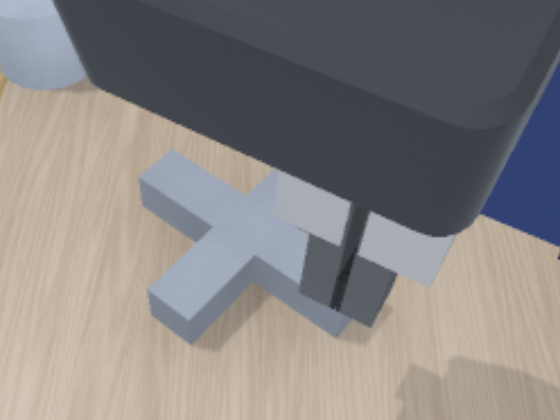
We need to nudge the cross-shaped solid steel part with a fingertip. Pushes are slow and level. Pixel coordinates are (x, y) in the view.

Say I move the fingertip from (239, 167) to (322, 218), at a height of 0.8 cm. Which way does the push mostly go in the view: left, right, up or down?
right

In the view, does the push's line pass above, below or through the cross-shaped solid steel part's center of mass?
Above it

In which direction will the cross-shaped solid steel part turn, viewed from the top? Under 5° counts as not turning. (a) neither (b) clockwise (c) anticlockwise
b
